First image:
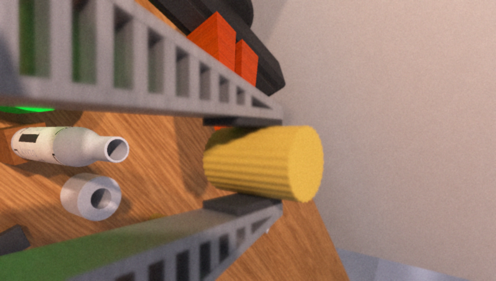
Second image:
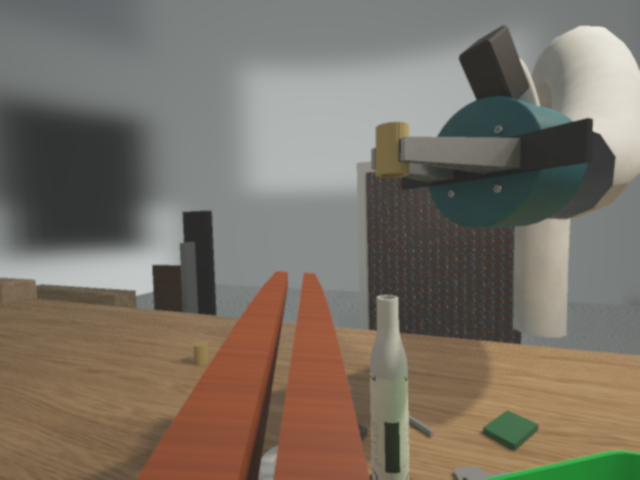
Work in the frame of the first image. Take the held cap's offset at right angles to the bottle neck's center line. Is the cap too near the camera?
Yes
